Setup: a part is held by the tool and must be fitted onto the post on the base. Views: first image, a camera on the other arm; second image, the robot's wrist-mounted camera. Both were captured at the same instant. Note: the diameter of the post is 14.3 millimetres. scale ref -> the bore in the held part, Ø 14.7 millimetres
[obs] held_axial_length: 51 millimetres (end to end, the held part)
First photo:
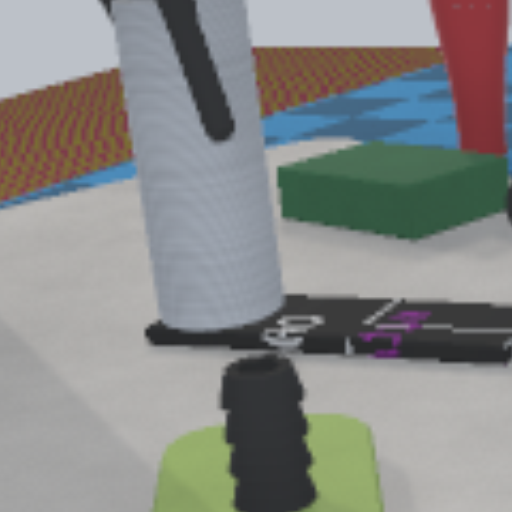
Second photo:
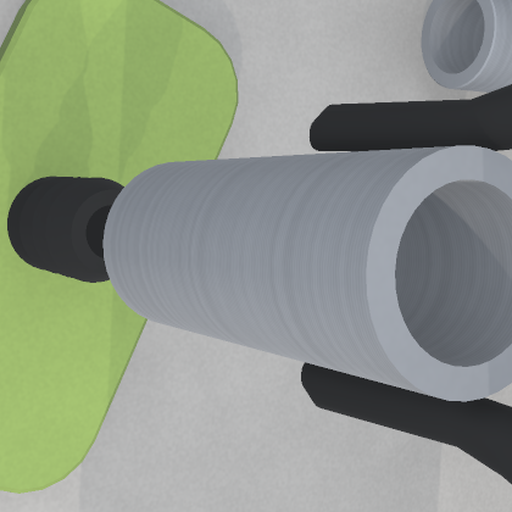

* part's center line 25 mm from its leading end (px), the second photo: (287,254)
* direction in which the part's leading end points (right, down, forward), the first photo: [0.11, 0.89, 0.45]
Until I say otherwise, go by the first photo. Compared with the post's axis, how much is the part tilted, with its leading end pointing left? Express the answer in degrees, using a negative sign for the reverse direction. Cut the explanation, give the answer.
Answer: 0
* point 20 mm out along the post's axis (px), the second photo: (177,242)
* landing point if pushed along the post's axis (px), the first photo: (230,372)
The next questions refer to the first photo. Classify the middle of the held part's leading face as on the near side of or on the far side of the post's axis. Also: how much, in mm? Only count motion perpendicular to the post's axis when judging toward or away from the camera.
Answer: 0.9 mm to the near side
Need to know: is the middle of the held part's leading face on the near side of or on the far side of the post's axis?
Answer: near side
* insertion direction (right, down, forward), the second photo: [-0.45, 0.00, 0.89]
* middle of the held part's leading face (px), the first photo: (222,309)
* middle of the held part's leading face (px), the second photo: (177,243)
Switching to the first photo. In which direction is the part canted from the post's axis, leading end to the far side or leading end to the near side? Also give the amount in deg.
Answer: 1° to the far side
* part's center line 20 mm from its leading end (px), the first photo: (204,188)
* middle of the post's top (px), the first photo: (257,366)
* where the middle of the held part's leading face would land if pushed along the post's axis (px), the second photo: (143,237)
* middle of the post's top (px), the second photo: (111,232)
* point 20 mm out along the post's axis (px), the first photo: (242,247)
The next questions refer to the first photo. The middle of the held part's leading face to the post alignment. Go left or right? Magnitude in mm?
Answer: 4.5 mm right
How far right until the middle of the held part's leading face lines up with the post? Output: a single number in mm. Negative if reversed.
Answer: 4.5
